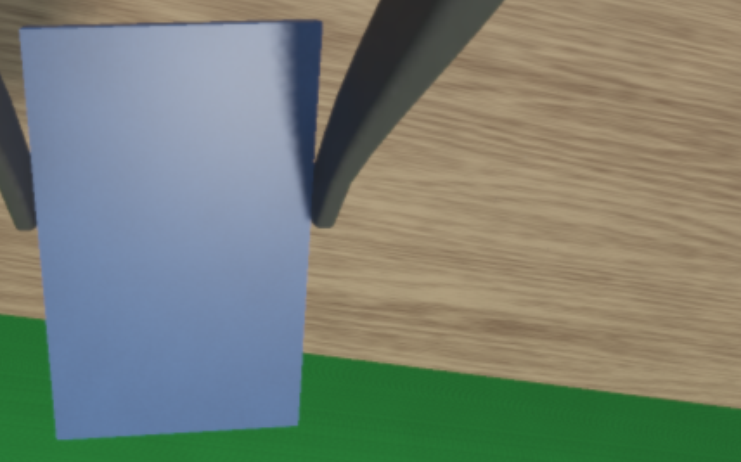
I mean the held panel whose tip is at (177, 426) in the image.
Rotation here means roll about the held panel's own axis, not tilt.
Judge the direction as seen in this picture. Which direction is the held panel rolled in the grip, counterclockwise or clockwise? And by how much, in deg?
Counterclockwise, 5 degrees

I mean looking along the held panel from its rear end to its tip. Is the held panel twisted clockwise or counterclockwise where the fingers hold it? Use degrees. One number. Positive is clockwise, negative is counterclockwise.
-5
